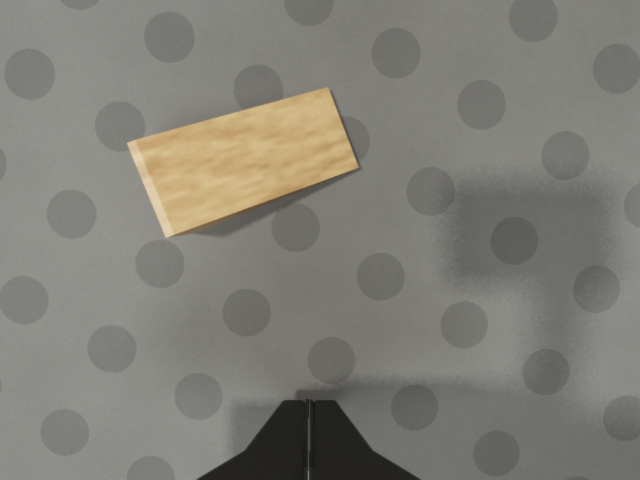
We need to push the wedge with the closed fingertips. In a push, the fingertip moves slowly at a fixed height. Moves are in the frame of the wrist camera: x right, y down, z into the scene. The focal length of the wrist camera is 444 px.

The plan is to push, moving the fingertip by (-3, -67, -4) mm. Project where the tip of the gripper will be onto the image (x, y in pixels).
(295, 164)

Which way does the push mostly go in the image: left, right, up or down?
up

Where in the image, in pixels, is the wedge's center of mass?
(233, 167)

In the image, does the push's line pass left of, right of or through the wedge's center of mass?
Right of it

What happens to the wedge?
It slides, and turns counterclockwise by about 30° (seen from above).

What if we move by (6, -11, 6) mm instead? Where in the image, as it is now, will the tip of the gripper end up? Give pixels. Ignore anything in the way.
(329, 367)
